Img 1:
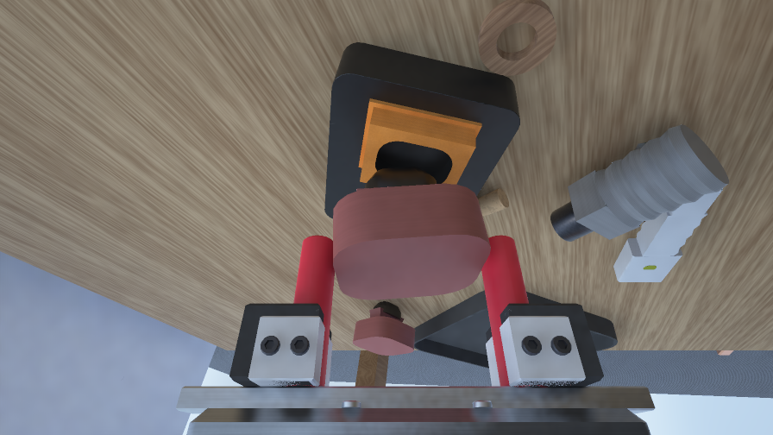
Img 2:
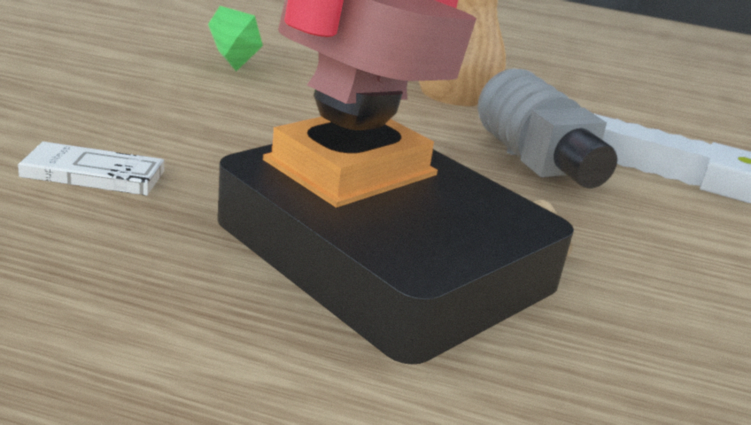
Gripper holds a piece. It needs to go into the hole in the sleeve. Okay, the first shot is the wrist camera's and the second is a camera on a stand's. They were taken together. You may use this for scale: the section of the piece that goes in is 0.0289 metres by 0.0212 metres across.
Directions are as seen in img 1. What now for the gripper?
Tilt the piece's back end 11° left and 2° to the near side, pivoting on its leading end. Twist it 10° clockwise, as seen from its back end. Shift the piece 5 mm right and 2 mm to the near side. Then guide it straight in.
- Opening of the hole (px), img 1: (413, 165)
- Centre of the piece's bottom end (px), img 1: (398, 180)
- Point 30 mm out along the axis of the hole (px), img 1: (407, 223)
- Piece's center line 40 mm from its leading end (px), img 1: (409, 267)
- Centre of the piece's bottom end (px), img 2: (351, 119)
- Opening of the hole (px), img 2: (354, 134)
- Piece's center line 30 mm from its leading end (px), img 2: (376, 30)
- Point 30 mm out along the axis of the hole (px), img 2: (365, 48)
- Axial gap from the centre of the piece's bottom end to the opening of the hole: 7 mm
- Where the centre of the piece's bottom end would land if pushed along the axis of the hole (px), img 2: (348, 140)
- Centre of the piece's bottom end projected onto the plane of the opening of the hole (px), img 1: (400, 167)

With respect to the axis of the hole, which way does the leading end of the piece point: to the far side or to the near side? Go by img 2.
Near side
